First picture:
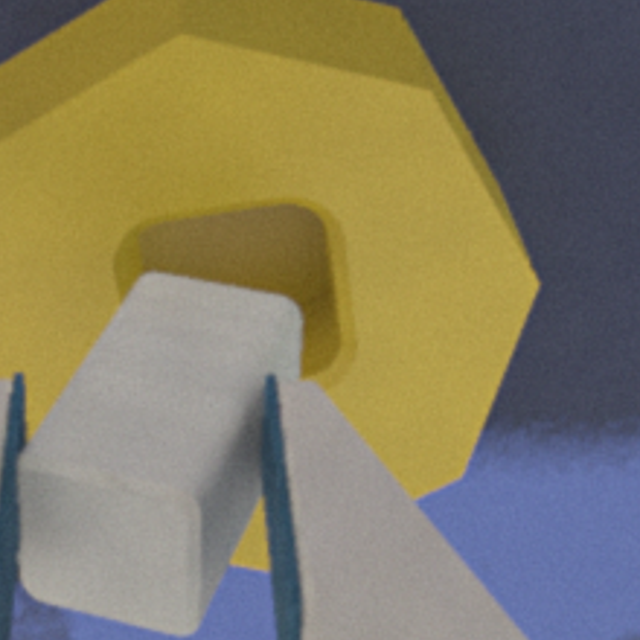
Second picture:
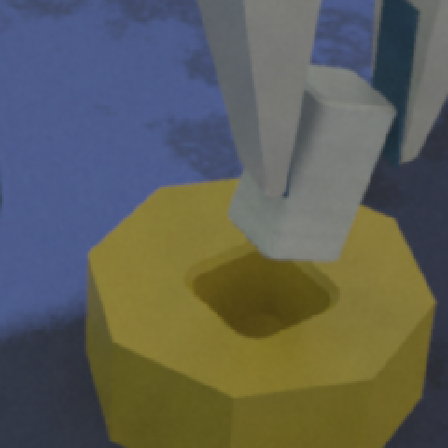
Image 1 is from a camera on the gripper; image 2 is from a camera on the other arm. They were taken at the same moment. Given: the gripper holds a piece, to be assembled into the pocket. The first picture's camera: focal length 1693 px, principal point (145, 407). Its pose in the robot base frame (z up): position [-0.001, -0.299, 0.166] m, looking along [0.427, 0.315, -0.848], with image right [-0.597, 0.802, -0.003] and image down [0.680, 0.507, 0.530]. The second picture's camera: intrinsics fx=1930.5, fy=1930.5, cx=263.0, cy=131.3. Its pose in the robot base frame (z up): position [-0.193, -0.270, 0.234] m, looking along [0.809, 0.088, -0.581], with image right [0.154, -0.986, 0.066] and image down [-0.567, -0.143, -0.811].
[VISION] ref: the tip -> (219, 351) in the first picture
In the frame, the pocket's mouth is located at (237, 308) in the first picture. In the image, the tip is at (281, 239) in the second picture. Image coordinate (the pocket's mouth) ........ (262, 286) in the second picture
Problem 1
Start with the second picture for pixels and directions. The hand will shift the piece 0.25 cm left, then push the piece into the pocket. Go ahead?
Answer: Not yet. Tilt the piece's rear end 14° left and 15° toward the camera, pivoting on its tip. Turn it 10° counterclockwise, as seen from its rear end. Then make that move, and slide it straight in.
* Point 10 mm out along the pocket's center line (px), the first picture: (242, 361)
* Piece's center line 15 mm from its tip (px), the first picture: (163, 448)
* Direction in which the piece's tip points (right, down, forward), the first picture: [0.35, -0.57, 0.75]
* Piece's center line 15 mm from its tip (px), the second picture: (311, 160)
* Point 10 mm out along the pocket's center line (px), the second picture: (266, 240)
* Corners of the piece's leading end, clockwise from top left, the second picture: (227, 217), (294, 221), (335, 262), (267, 259)
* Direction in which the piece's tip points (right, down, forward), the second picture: [-0.32, 0.88, 0.34]
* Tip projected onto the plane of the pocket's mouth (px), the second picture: (276, 288)
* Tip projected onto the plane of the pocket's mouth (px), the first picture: (215, 296)
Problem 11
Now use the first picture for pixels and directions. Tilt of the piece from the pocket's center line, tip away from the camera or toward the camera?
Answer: Toward
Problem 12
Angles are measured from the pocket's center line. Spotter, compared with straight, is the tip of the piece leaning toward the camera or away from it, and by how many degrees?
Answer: Toward the camera, 3°
